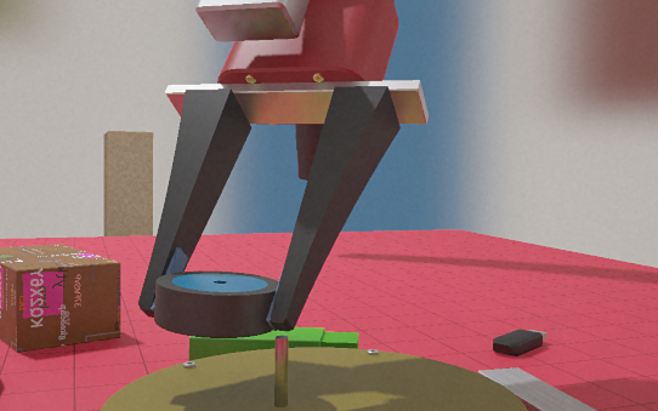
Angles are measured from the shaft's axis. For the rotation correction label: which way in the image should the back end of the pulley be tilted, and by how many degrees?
Left, 3°
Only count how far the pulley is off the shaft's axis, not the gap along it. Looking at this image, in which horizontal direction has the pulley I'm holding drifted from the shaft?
To the left.
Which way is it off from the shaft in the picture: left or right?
Left
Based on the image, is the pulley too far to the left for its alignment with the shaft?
Yes
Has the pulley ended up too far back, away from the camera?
Yes
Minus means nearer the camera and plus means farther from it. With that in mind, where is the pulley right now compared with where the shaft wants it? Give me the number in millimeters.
+14.3 mm
